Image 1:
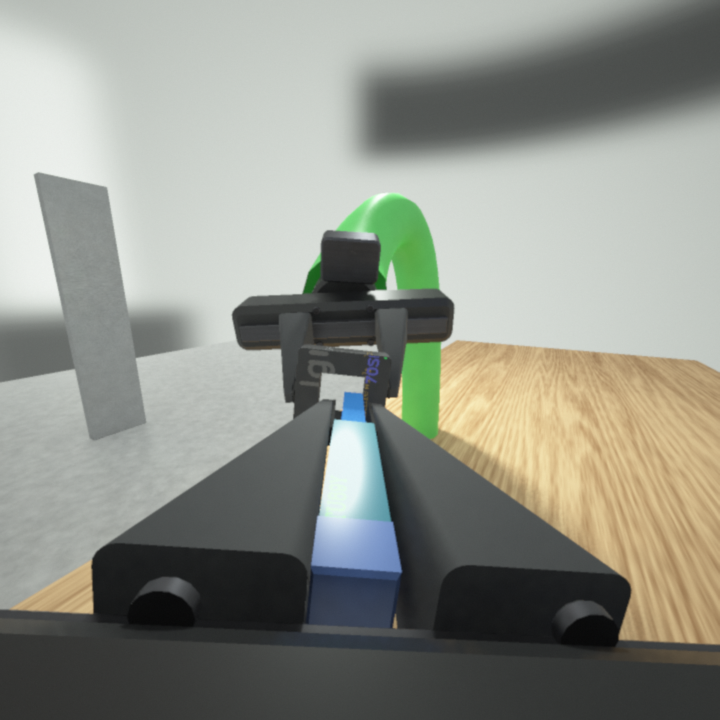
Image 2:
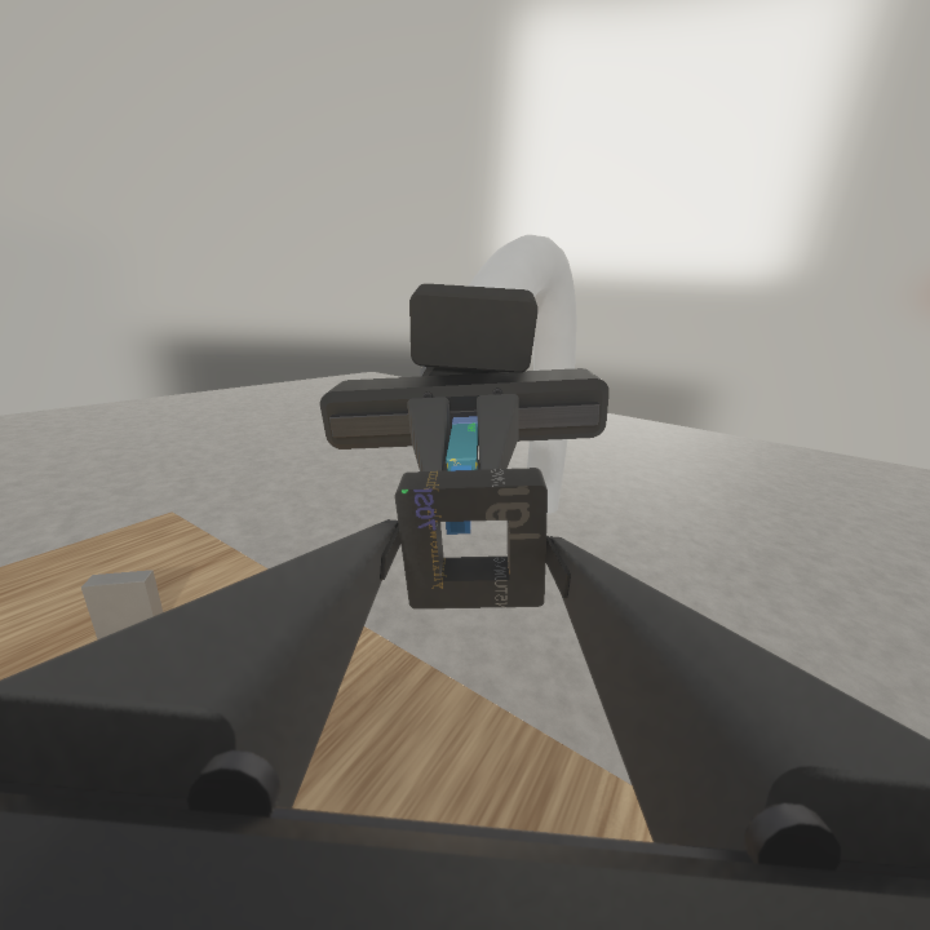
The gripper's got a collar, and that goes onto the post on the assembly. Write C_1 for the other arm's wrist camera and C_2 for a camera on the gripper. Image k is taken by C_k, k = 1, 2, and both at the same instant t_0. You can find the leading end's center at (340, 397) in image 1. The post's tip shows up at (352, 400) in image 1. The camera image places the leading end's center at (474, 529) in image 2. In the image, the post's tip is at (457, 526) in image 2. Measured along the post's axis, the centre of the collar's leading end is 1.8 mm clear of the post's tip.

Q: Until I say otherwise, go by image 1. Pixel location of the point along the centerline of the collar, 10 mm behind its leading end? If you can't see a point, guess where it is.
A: (341, 390)
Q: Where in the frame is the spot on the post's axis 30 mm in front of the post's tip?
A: (352, 381)
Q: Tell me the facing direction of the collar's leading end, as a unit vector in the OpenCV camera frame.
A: [0.02, 0.18, -0.98]
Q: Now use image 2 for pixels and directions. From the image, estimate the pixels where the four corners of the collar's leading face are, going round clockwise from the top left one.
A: (401, 471), (541, 467), (539, 581), (415, 583)
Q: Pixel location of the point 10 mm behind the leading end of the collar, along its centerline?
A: (473, 550)
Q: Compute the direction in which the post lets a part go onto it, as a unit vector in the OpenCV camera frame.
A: [0.03, -0.40, 0.92]
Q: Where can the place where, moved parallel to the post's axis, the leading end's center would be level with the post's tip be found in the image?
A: (474, 526)
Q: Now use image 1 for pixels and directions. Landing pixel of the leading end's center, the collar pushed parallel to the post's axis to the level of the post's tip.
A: (340, 398)
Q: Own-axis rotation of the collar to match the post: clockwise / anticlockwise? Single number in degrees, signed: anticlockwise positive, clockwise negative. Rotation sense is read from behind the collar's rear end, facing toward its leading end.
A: 0.0
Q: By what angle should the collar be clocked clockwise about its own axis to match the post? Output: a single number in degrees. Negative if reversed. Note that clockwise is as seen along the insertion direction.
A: 0.0
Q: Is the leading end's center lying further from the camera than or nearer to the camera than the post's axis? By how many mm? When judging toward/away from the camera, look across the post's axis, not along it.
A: 0.2 mm nearer
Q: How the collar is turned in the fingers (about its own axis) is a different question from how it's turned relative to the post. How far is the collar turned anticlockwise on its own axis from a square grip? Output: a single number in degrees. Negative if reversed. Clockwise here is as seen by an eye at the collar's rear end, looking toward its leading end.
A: 8.7
